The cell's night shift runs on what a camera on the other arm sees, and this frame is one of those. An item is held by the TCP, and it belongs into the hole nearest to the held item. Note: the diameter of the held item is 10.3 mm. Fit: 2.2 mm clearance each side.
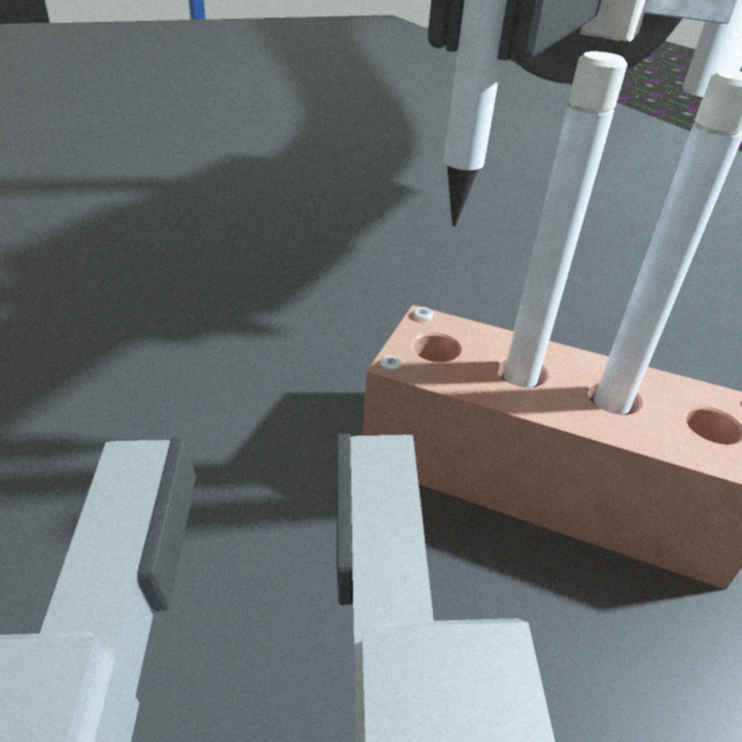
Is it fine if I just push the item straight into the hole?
Yes. It's lined up and straight, so slide it straight in.
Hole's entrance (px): (436,346)
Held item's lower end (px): (453,225)
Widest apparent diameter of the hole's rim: 46 px
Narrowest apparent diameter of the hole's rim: 27 px
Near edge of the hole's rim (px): (434,360)
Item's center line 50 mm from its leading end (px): (484,22)
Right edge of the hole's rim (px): (459,350)
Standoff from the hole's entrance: 41.3 mm
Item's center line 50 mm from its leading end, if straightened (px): (484,22)
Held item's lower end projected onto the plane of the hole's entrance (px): (435,346)
